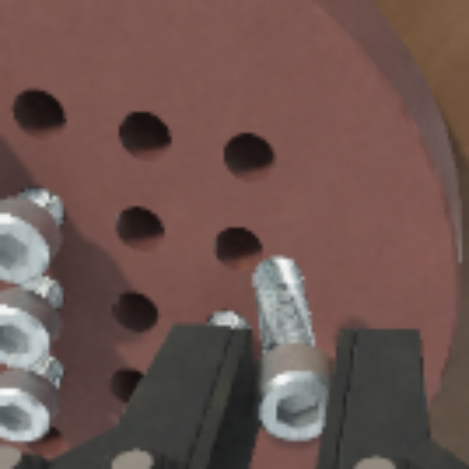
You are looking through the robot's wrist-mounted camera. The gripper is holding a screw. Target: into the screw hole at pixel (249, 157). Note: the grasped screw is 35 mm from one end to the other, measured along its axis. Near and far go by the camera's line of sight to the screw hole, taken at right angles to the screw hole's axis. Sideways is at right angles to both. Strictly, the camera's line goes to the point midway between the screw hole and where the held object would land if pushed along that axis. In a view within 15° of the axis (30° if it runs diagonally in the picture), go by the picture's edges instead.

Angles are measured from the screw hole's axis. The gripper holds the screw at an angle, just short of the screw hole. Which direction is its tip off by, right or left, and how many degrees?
Left, 13 degrees
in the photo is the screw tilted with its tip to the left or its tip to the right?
left
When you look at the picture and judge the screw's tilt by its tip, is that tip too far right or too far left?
The tip is too far left.
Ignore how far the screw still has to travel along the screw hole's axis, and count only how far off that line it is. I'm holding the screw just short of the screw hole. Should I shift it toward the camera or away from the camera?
I should shift it toward the camera.
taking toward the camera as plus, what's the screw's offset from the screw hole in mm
-11.4 mm
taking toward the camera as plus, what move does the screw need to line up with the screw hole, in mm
+11.4 mm
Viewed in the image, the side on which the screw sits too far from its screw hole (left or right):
Right
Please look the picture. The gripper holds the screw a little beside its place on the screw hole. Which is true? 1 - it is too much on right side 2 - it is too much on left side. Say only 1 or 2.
1
